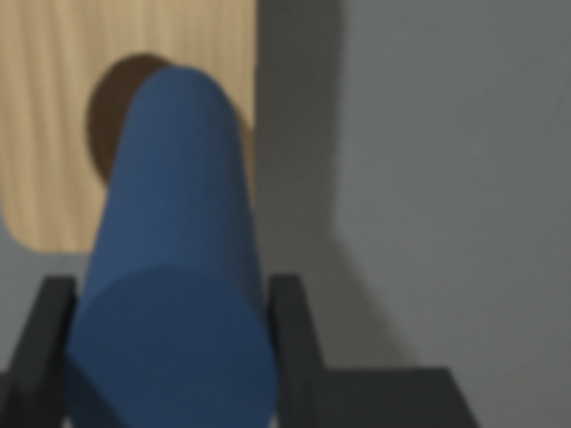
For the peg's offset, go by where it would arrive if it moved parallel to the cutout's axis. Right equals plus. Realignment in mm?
-8 mm

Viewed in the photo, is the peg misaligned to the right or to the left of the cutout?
Right

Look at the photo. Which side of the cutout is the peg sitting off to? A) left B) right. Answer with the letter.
B

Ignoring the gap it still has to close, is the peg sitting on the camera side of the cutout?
Yes

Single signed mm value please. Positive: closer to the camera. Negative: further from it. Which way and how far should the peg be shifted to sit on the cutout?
-1

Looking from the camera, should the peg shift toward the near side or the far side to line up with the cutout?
Far side
